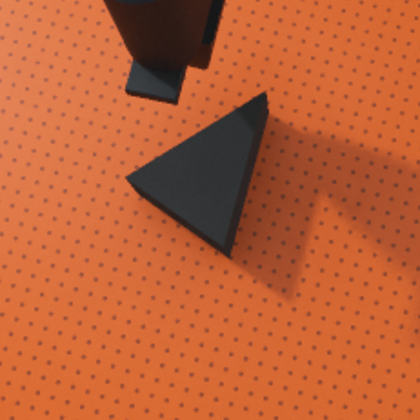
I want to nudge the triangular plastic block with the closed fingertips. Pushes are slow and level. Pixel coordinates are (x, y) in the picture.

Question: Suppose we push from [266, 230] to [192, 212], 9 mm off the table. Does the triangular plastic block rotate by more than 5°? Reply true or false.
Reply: true
